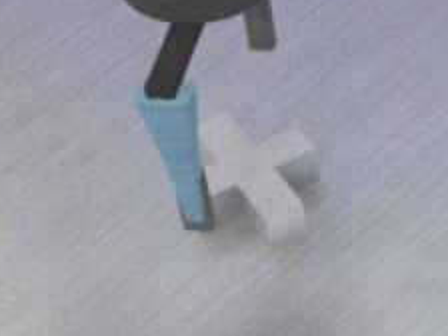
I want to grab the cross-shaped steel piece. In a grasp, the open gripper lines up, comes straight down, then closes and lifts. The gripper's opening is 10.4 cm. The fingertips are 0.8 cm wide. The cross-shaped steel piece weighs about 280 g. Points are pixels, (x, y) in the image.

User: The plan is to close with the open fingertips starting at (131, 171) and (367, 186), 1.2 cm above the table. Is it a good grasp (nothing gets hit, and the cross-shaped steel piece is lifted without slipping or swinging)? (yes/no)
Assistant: yes
